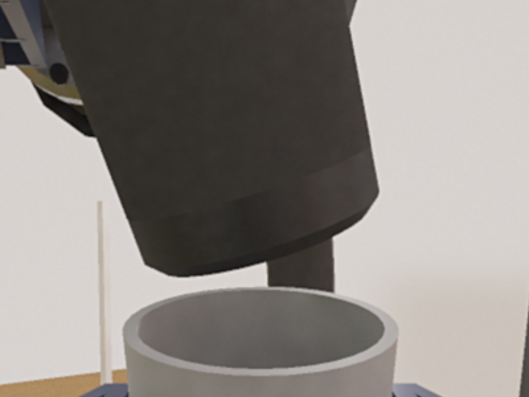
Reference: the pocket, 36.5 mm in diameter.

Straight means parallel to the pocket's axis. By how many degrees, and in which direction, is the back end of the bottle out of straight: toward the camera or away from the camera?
2°, toward the camera
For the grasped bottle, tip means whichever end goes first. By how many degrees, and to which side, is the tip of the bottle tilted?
16° to the right
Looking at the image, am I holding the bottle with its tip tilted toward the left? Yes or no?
No
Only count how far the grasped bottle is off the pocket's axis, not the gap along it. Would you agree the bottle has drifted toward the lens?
No
